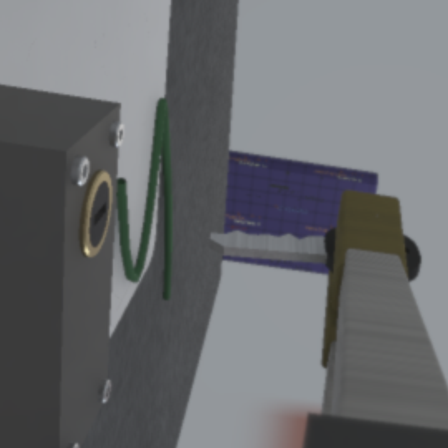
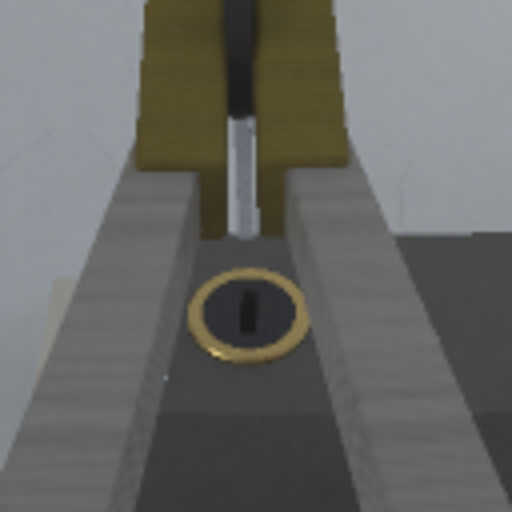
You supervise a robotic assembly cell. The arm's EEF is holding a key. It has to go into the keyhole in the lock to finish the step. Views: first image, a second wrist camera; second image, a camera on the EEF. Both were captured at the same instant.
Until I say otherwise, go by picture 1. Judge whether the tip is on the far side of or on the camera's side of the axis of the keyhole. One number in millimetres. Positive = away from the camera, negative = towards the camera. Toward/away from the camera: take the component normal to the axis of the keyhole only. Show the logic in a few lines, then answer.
Picture 1: tip at (210, 240), keyhole at (99, 214)
Picture 2: tip at (246, 233), keyhole at (248, 312)
Let g be the gap along the axis, d the offset away from picture 1's camera, and s the offset downward in picture 1
s ≈ 2.1 mm
In picture 1 it looks 22.1 mm out along the axis: 0.97 g + 0.25 d = 22.1
In picture 2 it looks 11.0 mm out along the axis: 0.62 g + 0.69 d - 0.36 s = 11.0
Solving: g = 23.9 mm, d = -4.5 mm
Answer: -4.5

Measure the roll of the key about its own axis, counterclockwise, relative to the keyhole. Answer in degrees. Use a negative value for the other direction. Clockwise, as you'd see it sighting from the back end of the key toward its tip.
3

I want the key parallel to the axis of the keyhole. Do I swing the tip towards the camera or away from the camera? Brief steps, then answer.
If it were straight, the key would be seen about 83° from end-on
It's seen about 88° from end-on
Its back end leans 88 - 83 = 5° away from the camera, so its tip points towards the camera
Answer: Away

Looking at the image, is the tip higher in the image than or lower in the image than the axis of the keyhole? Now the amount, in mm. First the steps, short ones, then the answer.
Tip at (210, 240), keyhole at (99, 214)
Gap along the axis ≈ 24.0 mm
Pushed straight in, it lands at (92, 223)
Its miss has a component of 10.3 px down in the image
Scale that way ≈ 4.83 px/mm
Offset = 10.3 / 4.83 = 2.1 mm
Answer: 2.1 mm lower
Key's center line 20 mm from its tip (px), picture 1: (306, 248)
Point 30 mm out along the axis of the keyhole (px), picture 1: (242, 234)
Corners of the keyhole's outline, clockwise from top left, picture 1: (106, 201), (105, 211), (93, 227), (93, 216)
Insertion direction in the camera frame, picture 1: [-0.99, -0.15, -0.09]
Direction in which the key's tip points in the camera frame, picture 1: [-0.98, -0.09, -0.18]
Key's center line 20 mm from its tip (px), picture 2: (242, 118)
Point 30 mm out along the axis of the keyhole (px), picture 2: (247, 176)
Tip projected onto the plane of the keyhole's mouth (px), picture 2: (247, 338)

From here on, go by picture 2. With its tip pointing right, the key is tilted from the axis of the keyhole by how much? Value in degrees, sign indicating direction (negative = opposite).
1
